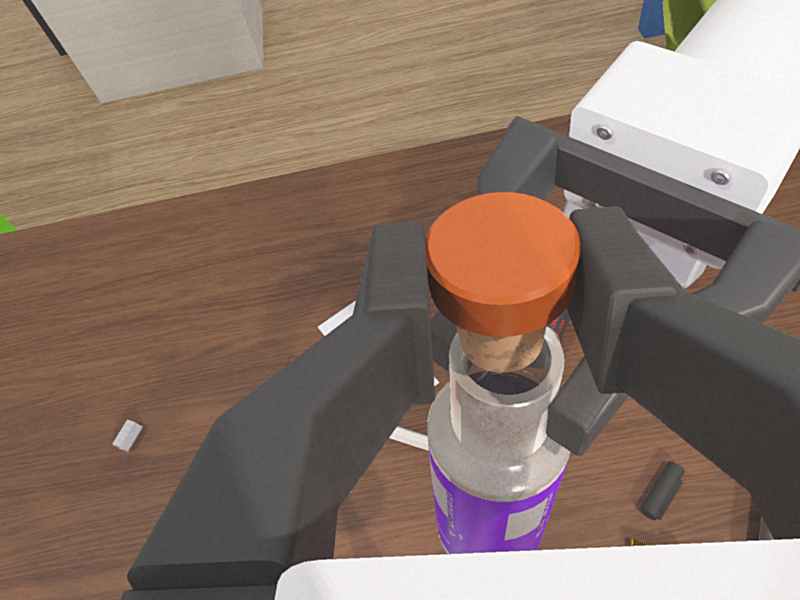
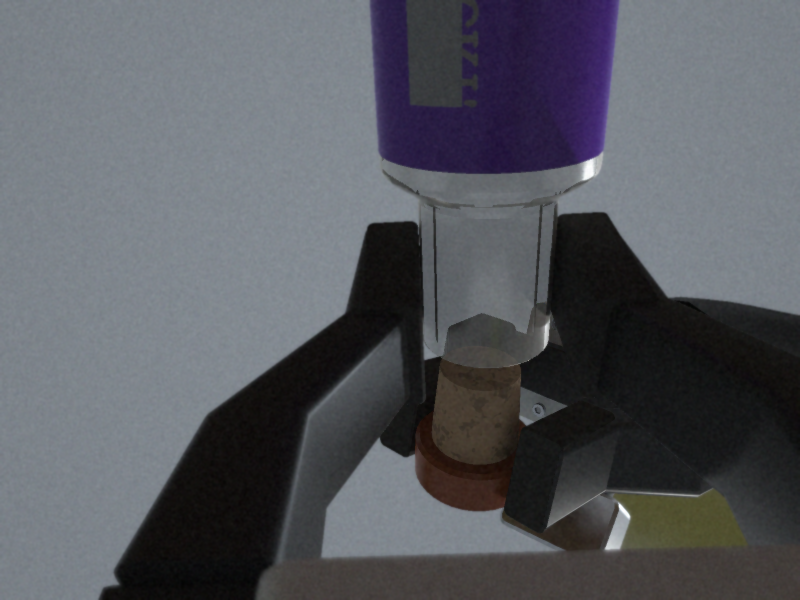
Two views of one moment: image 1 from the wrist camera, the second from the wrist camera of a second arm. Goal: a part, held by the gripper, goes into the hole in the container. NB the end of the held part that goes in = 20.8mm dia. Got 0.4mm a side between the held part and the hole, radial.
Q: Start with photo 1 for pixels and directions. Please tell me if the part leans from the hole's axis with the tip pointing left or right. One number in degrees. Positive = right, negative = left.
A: 3

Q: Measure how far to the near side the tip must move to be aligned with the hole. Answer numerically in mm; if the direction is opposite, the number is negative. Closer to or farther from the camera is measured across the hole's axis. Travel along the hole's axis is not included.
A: -1.6

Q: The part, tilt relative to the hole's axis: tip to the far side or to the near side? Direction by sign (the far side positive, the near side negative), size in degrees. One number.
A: -1

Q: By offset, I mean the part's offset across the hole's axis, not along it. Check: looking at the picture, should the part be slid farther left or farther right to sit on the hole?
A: Farther right

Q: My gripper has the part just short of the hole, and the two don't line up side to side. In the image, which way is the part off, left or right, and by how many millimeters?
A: Left, 1.5 mm
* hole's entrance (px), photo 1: (506, 355)
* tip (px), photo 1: (501, 337)
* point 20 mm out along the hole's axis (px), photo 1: (511, 305)
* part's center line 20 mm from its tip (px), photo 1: (500, 280)
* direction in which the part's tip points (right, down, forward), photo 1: [0.13, 0.63, 0.77]
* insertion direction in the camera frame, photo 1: [0.08, 0.61, 0.79]
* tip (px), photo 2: (480, 367)
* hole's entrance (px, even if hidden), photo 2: (484, 335)
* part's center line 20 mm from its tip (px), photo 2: (474, 435)
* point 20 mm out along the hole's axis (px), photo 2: (482, 409)
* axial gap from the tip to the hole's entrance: 9.7 mm
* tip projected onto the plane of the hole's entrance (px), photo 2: (480, 330)
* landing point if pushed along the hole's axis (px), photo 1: (499, 360)

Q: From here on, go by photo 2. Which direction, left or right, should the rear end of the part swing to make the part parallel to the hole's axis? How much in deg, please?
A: 3° right
